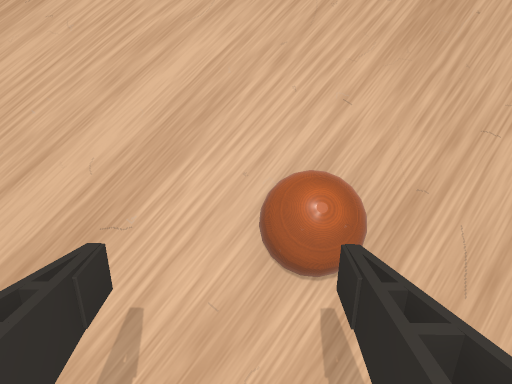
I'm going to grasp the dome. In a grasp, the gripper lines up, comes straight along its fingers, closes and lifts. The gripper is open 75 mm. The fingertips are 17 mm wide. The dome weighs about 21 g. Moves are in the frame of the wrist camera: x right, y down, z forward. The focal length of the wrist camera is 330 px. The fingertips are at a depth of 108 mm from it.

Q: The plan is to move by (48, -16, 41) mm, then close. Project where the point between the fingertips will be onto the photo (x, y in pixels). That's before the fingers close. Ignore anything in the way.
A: (338, 210)

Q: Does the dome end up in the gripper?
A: Yes.
